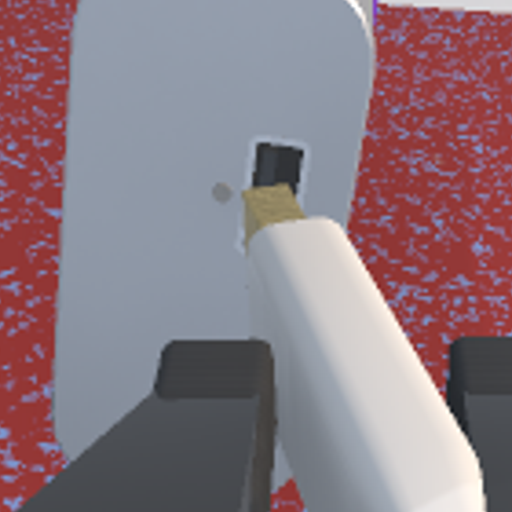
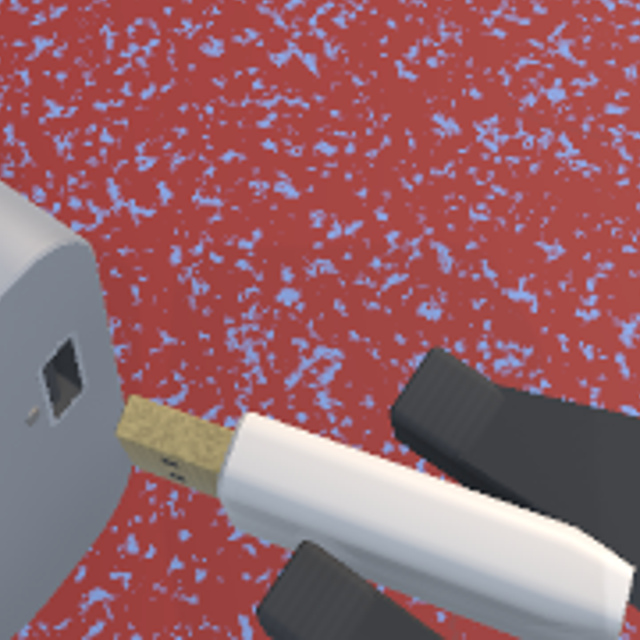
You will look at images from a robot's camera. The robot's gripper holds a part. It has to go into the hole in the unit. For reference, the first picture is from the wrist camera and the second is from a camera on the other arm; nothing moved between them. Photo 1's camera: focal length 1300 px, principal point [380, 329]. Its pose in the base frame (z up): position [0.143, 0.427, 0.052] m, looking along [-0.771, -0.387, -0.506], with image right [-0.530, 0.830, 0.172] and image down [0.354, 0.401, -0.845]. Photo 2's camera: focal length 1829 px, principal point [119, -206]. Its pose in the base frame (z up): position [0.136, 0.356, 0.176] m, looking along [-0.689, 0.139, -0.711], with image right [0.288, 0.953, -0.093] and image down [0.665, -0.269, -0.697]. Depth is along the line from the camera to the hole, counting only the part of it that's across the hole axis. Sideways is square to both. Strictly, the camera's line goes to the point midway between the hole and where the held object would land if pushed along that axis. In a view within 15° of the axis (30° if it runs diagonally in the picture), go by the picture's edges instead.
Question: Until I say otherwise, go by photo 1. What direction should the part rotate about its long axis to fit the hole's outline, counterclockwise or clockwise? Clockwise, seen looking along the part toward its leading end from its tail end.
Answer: Clockwise

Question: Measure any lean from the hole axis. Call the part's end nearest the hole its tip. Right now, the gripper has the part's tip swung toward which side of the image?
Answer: Left

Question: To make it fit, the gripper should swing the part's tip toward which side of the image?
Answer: Right

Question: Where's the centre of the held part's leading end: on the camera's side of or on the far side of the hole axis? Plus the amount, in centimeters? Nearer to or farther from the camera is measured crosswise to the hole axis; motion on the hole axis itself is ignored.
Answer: 0.00 cm

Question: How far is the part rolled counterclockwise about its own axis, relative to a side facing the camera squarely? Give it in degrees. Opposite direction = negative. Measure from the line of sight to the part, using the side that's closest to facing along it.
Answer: -20
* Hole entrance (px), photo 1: [272, 199]
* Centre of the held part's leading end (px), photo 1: [267, 242]
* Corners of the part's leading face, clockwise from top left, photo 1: [241, 188], [288, 182], [292, 292], [248, 299]
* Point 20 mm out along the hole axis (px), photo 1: [261, 296]
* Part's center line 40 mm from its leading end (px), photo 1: [391, 501]
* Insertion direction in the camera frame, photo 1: [-0.02, -0.52, 0.86]
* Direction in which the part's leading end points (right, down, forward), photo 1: [-0.29, -0.52, 0.81]
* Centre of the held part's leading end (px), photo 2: [131, 430]
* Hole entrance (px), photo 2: [63, 379]
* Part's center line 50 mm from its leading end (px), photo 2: [613, 608]
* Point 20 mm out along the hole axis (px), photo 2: [211, 489]
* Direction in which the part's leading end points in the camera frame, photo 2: [-0.91, -0.21, 0.36]
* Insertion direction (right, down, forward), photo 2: [-0.77, -0.40, 0.50]
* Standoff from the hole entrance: 0.95 cm
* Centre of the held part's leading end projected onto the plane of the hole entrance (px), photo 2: [63, 379]
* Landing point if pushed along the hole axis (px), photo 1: [272, 199]
